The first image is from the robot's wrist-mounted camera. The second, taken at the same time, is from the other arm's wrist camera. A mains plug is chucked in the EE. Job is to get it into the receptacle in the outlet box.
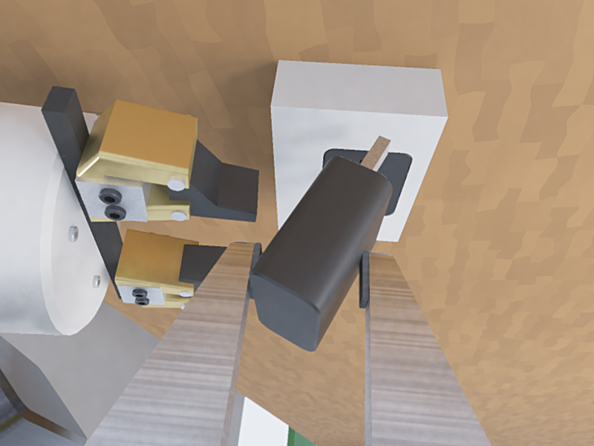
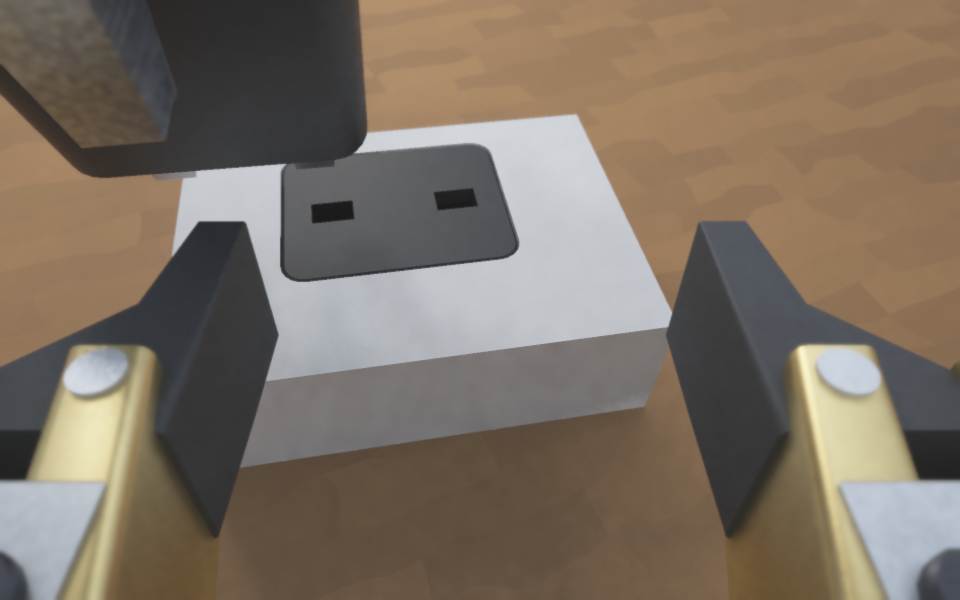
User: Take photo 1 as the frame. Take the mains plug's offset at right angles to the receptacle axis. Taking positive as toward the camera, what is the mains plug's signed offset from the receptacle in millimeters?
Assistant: +23 mm

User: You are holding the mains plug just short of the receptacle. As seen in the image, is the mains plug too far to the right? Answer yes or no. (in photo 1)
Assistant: Yes

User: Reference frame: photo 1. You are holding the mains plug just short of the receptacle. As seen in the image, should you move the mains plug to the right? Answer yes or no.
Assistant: No

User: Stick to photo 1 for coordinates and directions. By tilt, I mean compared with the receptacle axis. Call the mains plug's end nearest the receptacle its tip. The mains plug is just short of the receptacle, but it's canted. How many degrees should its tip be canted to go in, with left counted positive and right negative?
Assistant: +25°

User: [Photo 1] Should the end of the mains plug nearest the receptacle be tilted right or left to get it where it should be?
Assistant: left
